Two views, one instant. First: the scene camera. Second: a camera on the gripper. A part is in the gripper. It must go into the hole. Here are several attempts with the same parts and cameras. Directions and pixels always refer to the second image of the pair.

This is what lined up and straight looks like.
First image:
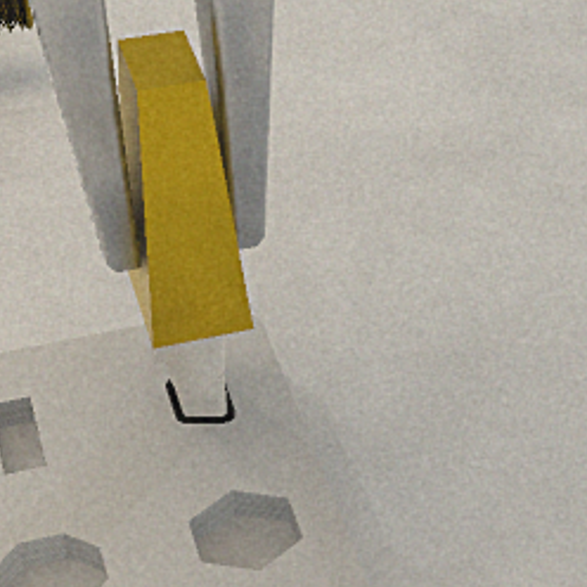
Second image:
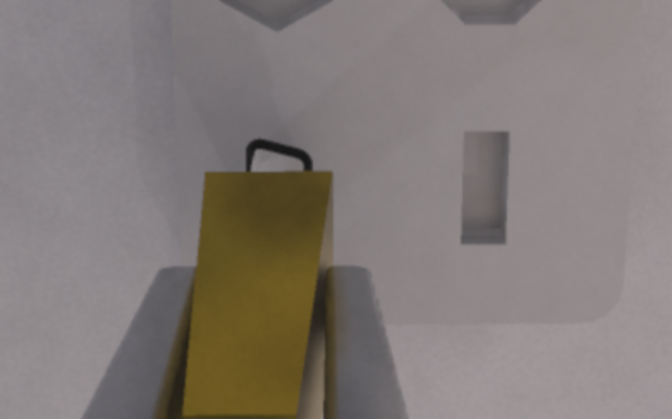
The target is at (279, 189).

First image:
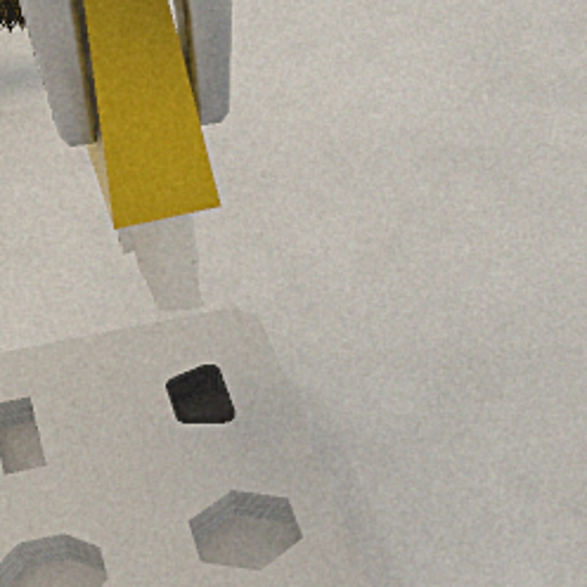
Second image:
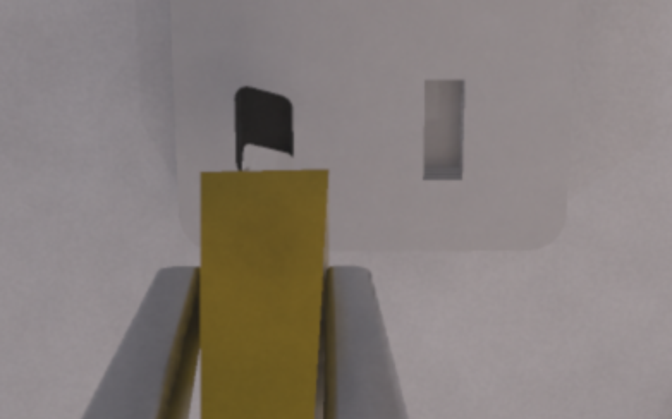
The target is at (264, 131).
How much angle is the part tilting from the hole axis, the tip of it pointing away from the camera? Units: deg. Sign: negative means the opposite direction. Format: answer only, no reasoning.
-1
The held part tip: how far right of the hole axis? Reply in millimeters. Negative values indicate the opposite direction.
+2.1
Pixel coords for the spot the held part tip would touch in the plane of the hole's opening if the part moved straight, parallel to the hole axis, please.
(277, 126)
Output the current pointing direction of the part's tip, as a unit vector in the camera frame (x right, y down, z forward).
[-0.05, -0.27, 0.96]
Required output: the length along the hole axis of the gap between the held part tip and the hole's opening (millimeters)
23.3

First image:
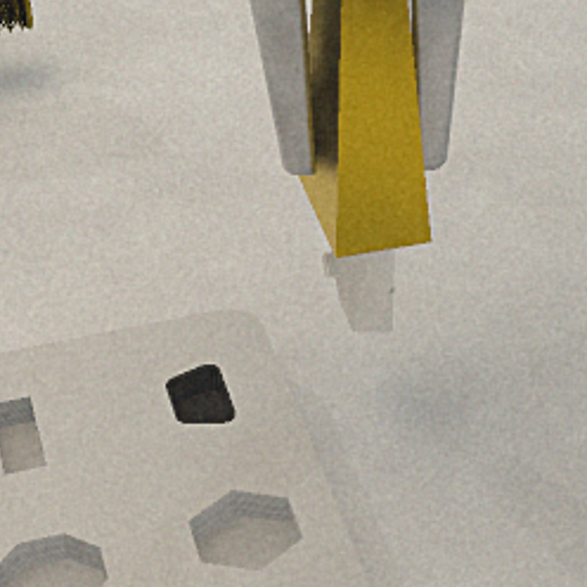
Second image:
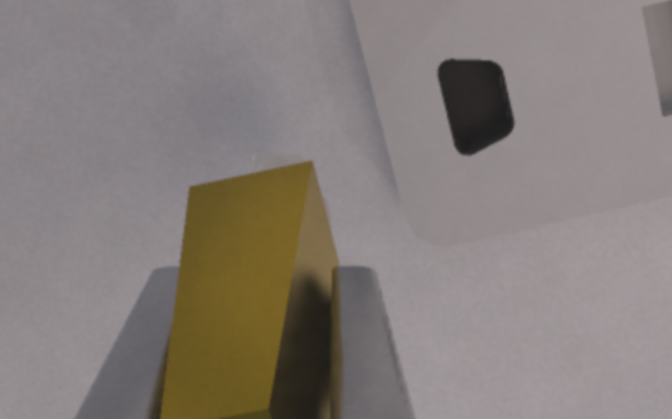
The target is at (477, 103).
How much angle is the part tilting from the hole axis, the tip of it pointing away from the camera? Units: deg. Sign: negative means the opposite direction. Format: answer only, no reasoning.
0
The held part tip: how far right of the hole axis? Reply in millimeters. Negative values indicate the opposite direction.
-28.7
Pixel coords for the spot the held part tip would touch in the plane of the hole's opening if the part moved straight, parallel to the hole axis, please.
(289, 166)
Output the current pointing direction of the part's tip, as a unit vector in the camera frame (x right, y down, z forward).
[0.02, -0.25, 0.97]
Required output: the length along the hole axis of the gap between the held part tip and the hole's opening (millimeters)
8.2

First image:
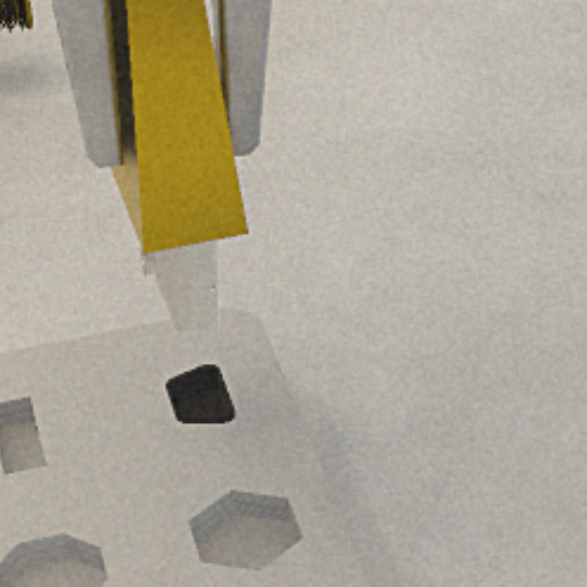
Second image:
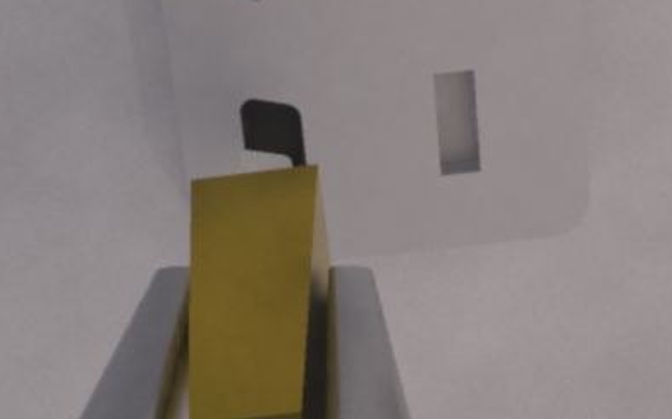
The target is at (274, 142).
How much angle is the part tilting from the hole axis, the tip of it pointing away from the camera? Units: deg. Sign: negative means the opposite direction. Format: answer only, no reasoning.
0
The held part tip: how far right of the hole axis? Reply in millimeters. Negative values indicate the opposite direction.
-0.2
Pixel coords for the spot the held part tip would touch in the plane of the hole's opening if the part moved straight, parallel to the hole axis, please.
(273, 140)
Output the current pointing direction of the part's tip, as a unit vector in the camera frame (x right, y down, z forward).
[-0.04, -0.25, 0.97]
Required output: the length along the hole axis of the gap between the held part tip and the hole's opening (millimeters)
18.4

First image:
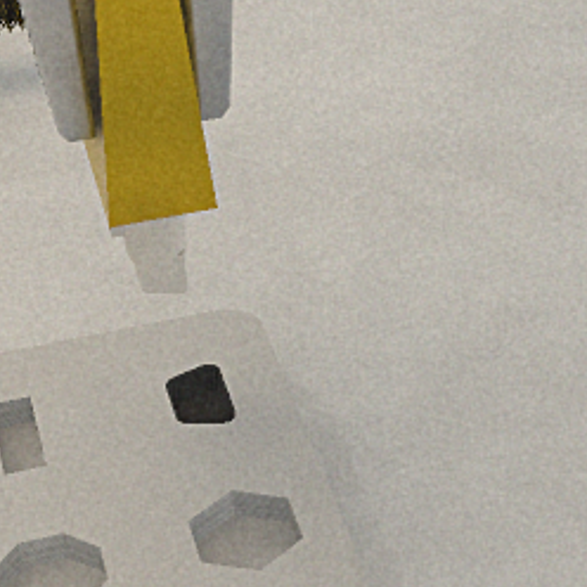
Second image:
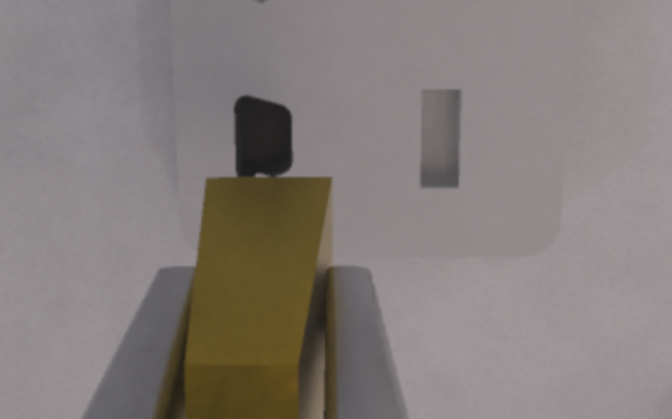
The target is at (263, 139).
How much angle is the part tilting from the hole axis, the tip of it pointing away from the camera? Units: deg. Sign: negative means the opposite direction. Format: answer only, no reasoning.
+7
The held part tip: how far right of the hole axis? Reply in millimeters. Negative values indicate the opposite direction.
+4.1
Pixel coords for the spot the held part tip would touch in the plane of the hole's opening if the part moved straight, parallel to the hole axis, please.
(286, 149)
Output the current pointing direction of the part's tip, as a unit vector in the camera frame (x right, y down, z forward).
[-0.01, -0.12, 0.99]
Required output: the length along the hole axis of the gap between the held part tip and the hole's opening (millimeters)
26.0
